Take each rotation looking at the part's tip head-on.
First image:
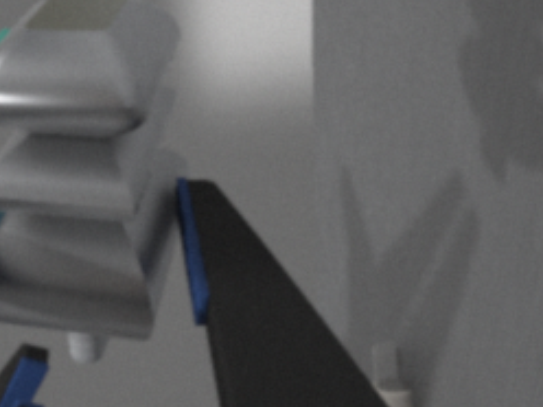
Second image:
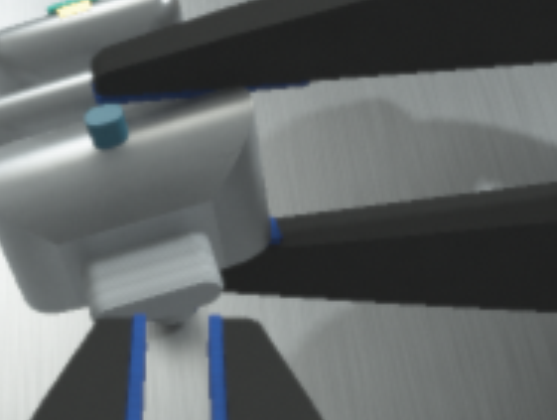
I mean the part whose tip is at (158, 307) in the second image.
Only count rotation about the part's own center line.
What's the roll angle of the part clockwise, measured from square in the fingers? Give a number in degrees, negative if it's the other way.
-14
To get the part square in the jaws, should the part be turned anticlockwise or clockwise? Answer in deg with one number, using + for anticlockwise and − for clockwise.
-14
